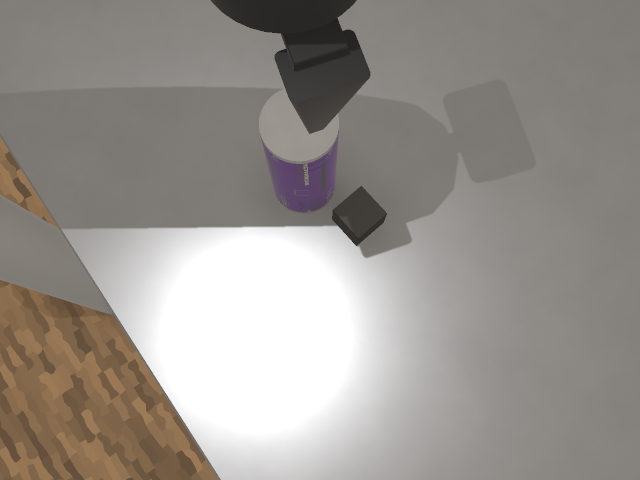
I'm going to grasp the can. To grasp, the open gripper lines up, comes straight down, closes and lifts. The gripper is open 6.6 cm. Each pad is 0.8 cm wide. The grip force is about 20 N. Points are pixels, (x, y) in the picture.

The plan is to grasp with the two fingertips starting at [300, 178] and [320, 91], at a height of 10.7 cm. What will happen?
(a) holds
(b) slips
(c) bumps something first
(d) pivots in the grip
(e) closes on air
a
